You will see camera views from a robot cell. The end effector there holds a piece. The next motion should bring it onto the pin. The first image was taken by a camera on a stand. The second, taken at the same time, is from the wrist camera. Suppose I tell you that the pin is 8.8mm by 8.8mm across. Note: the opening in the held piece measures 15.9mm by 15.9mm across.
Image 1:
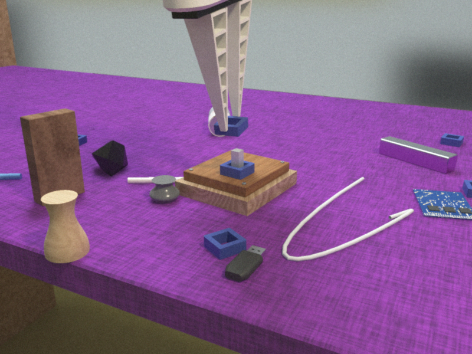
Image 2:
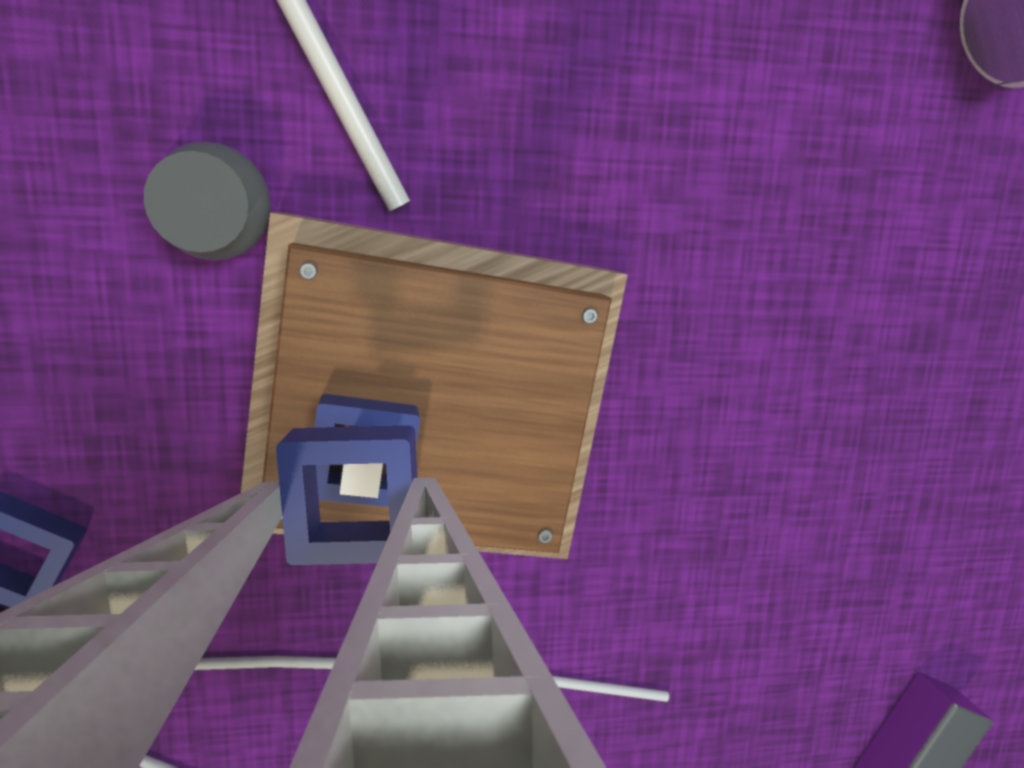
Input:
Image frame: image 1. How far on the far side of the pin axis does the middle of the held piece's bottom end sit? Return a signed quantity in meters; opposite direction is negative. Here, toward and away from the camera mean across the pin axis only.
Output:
0.0024
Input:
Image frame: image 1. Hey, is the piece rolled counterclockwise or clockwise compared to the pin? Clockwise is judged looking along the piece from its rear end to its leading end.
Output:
Counterclockwise
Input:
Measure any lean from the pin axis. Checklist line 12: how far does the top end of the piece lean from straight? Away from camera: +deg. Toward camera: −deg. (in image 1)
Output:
-7°
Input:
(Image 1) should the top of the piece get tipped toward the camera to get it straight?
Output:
no
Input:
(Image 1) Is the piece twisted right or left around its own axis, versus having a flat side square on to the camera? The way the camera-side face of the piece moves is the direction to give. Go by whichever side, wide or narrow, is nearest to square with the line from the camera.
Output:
Left
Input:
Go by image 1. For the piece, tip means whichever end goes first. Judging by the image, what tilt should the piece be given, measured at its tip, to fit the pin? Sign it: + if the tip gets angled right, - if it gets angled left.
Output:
-5°
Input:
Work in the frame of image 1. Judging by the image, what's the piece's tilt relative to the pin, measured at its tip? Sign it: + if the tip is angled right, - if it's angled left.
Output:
5°
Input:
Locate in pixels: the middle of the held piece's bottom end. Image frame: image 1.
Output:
(231, 130)
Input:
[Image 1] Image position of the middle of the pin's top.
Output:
(237, 150)
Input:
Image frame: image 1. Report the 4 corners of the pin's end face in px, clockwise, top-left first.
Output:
(231, 150), (236, 148), (243, 149), (238, 152)
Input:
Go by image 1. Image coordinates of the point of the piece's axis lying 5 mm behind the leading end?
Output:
(231, 125)
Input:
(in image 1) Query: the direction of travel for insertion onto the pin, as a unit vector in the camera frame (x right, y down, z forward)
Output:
[-0.01, 0.93, 0.36]
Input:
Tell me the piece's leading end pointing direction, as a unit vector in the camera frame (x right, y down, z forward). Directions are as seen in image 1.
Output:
[0.07, 0.88, 0.47]
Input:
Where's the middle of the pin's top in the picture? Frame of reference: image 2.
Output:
(361, 478)
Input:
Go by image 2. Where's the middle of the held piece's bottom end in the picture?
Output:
(356, 485)
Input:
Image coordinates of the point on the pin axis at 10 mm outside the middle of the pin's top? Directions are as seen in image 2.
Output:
(359, 495)
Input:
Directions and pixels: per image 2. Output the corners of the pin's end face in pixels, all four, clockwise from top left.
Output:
(344, 458), (382, 462), (377, 497), (339, 494)
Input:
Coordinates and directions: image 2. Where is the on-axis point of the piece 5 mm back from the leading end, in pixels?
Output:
(351, 494)
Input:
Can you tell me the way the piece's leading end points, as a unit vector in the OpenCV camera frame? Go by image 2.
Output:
[-0.02, -0.23, 0.97]
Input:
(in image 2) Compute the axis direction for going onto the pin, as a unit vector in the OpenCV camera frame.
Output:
[-0.17, -0.24, 0.96]
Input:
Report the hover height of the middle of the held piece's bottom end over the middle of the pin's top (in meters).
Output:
0.0189 m
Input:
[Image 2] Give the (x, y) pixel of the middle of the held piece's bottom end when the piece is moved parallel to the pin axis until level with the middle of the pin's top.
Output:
(359, 454)
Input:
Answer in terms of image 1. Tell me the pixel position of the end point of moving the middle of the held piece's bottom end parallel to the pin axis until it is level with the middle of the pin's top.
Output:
(231, 149)
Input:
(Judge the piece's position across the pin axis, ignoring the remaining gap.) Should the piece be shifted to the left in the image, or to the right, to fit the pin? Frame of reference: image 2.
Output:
It should be shifted to the right.
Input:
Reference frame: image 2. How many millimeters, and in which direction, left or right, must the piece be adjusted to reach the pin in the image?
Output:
0.9 mm, right
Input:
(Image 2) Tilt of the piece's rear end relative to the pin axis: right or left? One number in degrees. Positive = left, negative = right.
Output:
8
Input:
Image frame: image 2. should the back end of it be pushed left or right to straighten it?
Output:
right
